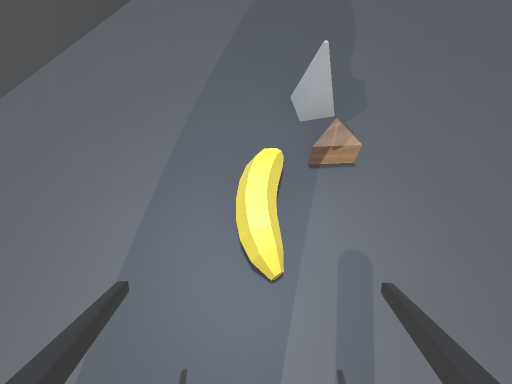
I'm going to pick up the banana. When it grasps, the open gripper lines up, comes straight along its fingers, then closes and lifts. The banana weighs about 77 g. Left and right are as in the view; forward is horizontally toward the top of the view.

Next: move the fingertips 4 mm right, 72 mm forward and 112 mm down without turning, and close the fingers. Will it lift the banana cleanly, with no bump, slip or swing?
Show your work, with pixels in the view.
Open fingertips: (202, 230) and (316, 231)
Their height above the table: 8 mm
Way in: clear.
The fingers overlap it by 28 mm from their tips.
Width at the pads: 35 mm
Once gripped, the pads press on it about 15° from head-on.
Weight: about 77 g
Center of mass: (261, 201)
The pads can hold that.
Answer: Yes.
